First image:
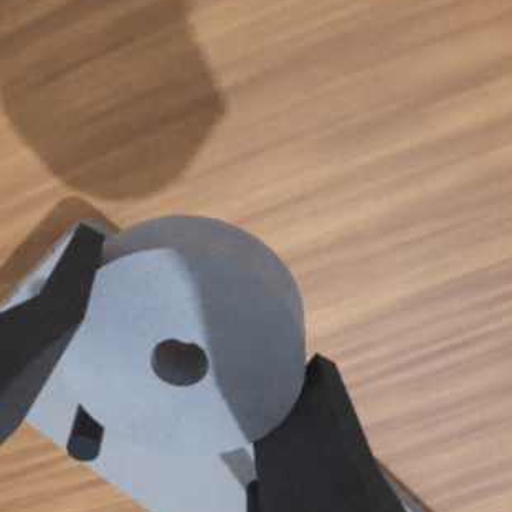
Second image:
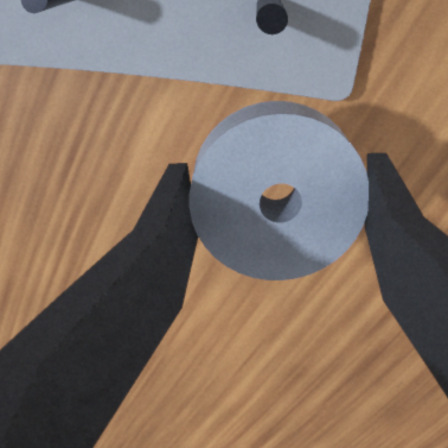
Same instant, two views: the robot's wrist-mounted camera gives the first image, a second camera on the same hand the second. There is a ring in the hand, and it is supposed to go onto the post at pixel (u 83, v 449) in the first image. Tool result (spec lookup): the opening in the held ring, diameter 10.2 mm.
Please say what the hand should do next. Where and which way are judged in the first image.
Tilt the ring's tail end 4° to the right and 3° nearer to the camera, pivoting on its leading end. Shift the ring 0.016 m to the left and 0.038 m further from the camera. Then push it straight on.
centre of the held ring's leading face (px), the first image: [189, 320]
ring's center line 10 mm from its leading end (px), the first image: [182, 350]
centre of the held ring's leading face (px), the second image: [276, 181]
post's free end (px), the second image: [272, 19]
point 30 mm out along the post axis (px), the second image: [276, 40]
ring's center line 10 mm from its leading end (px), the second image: [279, 196]
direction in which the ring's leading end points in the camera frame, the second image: [-0.02, -0.40, 0.91]
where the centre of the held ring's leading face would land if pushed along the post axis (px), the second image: [275, 178]
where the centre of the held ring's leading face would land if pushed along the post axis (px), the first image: [189, 315]
